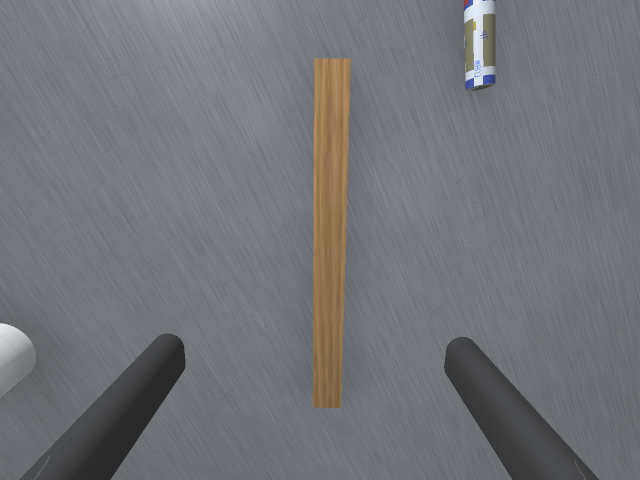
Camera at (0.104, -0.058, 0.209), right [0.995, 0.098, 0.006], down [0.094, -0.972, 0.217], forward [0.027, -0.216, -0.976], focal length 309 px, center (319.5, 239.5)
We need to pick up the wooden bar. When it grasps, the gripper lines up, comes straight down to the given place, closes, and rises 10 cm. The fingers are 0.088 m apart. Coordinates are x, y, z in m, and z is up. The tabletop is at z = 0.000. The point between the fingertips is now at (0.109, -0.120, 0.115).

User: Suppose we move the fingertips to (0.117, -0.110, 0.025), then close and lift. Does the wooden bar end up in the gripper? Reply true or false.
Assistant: false
